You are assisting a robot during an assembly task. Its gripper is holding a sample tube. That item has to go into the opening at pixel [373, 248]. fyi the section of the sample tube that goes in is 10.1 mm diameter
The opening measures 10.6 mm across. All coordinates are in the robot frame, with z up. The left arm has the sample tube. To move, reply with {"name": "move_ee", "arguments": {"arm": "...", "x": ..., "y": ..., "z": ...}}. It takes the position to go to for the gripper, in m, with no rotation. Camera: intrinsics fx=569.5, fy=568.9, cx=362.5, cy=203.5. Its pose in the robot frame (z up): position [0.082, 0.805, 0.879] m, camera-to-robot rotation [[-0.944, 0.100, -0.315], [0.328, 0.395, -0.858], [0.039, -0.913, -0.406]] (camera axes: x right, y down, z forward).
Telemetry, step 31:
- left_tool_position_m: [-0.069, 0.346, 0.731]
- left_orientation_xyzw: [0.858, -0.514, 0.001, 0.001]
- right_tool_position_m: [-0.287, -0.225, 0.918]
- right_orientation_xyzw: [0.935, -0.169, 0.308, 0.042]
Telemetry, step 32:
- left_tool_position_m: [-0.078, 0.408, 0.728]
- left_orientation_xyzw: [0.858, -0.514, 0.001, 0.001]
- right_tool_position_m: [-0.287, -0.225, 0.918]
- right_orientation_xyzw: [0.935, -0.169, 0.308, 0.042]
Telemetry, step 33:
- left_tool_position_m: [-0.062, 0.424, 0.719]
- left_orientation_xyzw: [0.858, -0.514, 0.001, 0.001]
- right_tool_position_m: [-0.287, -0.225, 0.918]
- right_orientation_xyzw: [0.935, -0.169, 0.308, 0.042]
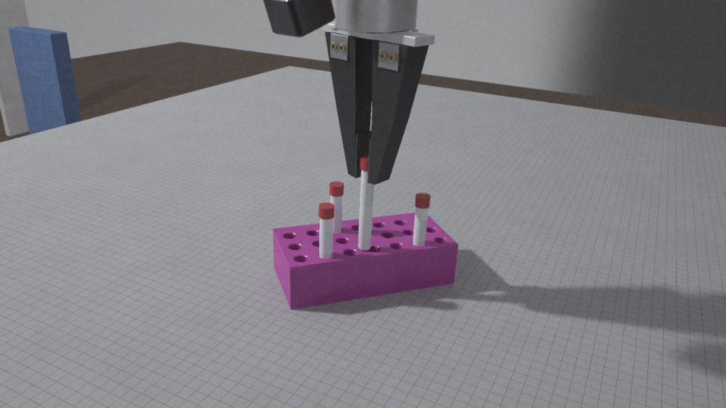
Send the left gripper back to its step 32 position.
{"name": "move_ee", "arguments": {"arm": "left", "x": -0.078, "y": 0.408, "z": 0.728}}
